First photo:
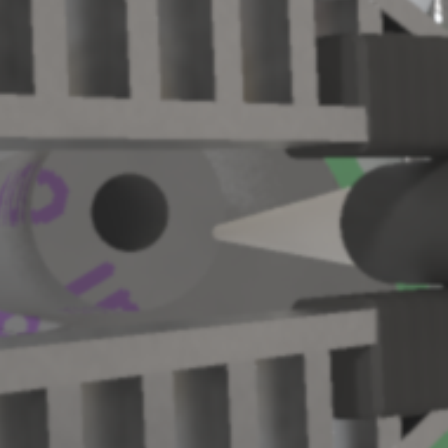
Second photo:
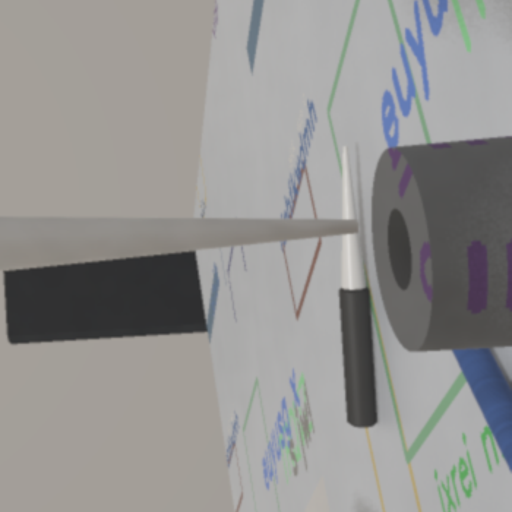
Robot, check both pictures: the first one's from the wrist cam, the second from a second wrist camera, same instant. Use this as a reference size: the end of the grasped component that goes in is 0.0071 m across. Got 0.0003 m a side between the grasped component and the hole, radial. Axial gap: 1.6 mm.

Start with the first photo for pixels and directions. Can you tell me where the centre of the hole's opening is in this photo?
(130, 212)
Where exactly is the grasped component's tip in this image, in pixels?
(219, 232)
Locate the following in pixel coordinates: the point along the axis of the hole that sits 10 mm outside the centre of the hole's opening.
(158, 206)
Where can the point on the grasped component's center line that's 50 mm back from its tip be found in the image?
(416, 222)
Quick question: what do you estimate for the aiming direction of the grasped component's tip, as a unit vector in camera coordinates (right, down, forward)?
[-0.41, 0.05, 0.91]
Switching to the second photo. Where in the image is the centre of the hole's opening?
(399, 249)
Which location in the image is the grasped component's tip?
(356, 226)
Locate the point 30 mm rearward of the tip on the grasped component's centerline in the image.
(49, 241)
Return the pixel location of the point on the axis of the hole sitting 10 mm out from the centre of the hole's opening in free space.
(283, 257)
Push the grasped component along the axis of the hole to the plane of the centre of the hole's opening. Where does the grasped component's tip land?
(373, 224)
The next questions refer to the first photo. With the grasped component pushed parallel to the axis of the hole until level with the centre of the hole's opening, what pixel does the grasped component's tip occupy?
(214, 233)
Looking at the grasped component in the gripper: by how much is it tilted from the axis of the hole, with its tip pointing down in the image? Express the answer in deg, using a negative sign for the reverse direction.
-2
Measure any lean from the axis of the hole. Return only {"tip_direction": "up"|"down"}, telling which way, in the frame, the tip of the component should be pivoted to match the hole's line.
{"tip_direction": "down"}
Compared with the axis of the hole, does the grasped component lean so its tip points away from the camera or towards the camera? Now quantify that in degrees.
away, 1 degree
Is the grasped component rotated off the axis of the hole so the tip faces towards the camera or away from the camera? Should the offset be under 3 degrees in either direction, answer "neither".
neither
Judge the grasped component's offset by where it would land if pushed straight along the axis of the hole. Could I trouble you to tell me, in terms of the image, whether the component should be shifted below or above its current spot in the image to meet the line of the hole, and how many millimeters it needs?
Above, 3 mm
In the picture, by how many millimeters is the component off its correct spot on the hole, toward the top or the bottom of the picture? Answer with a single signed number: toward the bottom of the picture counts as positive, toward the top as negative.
+3 mm
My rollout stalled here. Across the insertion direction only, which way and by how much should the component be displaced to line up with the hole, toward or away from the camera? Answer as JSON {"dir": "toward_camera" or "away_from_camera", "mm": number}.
{"dir": "toward_camera", "mm": 8}
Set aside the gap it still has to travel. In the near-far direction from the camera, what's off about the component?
It's too far from the camera.
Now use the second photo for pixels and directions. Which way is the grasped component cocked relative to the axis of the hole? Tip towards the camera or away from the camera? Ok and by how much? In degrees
away, 1 degree
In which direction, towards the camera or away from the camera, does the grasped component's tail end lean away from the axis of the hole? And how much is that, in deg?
towards, 1 degree
